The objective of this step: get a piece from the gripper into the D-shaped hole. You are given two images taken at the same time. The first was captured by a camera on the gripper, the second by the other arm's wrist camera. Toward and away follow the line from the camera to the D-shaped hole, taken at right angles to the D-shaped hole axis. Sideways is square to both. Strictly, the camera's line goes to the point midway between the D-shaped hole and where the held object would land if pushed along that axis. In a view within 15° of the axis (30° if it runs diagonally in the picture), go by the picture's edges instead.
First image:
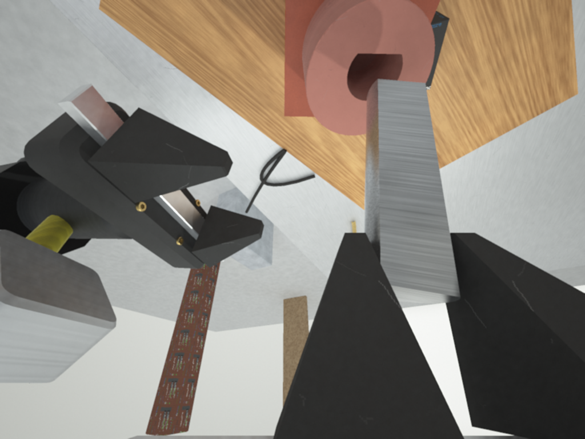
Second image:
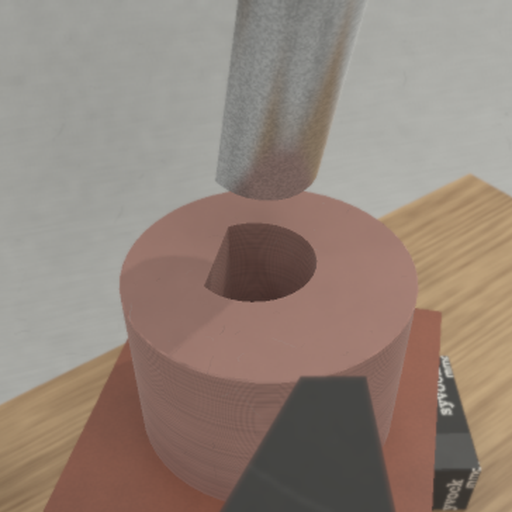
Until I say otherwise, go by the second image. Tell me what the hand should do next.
Tilt the piece's rear end 8 deg to the left and 12 deg away from the viewer, pivoting on its tip. Shift the piece 1 mm to the left and 4 mm toward the viewer. Then guide it straight in.

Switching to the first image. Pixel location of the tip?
(394, 96)

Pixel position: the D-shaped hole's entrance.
(374, 73)

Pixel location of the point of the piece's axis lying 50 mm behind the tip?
(400, 192)

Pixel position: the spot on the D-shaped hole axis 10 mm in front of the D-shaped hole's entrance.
(379, 82)

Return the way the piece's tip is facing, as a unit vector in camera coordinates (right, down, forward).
[0.17, -0.88, 0.43]

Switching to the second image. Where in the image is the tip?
(260, 156)

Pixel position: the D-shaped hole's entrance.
(254, 260)

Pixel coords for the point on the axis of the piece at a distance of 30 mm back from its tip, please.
(288, 8)

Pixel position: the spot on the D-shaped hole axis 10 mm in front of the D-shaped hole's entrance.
(253, 220)

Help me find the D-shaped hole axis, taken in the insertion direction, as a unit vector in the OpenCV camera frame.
[0.01, 0.70, 0.71]

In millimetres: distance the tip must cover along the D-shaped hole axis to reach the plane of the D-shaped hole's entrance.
22 mm

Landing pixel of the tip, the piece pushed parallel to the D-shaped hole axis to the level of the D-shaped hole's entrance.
(260, 249)

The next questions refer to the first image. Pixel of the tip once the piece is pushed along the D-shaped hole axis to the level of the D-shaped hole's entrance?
(381, 74)
